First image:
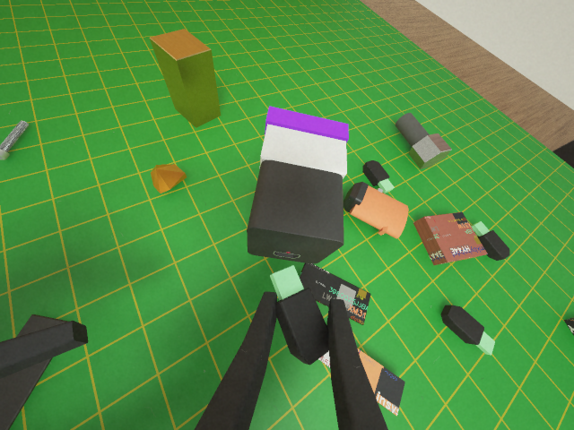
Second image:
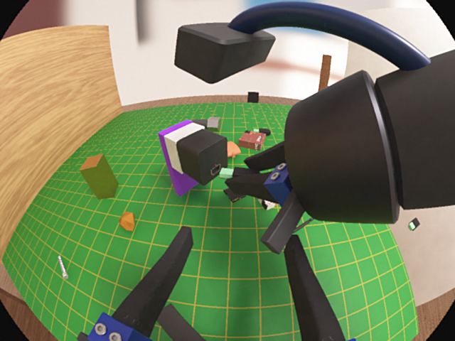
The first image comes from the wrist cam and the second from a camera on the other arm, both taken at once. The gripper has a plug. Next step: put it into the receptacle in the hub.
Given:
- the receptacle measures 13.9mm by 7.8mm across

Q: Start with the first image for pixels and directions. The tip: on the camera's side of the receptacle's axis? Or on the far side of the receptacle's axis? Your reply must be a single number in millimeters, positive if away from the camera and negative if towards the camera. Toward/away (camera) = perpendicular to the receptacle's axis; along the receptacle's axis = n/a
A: -1.0
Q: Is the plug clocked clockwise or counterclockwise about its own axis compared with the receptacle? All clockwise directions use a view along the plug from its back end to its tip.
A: Clockwise
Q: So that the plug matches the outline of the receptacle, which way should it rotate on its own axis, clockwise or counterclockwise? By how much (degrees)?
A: 14 deg counterclockwise
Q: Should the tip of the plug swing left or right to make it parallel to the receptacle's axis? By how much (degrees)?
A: 30 deg right
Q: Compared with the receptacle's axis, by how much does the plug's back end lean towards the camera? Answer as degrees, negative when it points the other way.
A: -6
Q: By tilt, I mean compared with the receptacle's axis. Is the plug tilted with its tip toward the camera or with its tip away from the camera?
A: It's tilted 6° with its tip toward the camera.
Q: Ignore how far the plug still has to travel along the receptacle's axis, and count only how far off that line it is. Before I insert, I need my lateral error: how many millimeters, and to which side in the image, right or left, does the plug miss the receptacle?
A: 2.0 mm, left
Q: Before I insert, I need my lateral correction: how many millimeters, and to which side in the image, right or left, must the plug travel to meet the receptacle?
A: 2.0 mm, right
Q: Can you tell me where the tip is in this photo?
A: x=280, y=270
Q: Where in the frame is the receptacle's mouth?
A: x=286, y=255
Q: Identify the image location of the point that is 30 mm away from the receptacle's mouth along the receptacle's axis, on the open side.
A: x=279, y=313
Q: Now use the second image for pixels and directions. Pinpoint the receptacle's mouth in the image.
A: x=215, y=169
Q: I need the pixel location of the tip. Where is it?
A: x=220, y=173
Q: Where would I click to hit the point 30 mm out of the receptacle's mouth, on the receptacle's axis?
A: x=236, y=181
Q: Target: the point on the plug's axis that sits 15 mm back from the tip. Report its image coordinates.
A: x=234, y=175
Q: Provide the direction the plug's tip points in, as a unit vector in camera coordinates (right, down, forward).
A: [-0.98, -0.12, 0.13]
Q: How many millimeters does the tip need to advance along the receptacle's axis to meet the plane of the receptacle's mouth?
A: 9.2 mm
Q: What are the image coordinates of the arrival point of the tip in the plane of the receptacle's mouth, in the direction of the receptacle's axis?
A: x=214, y=170
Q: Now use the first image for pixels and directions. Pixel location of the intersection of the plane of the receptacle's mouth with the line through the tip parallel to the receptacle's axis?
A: x=282, y=254
